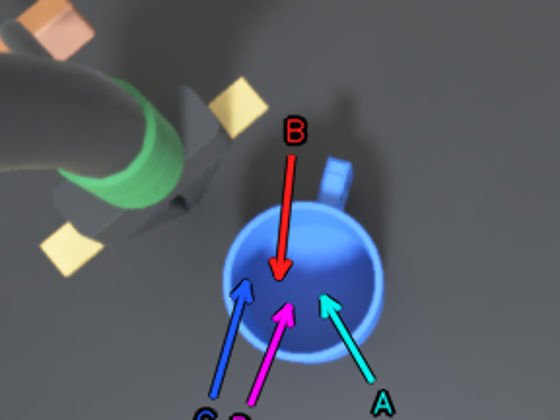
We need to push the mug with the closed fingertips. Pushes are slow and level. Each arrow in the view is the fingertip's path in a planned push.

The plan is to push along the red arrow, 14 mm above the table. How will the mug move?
It slides, and turns counterclockwise by about 35° (seen from above).
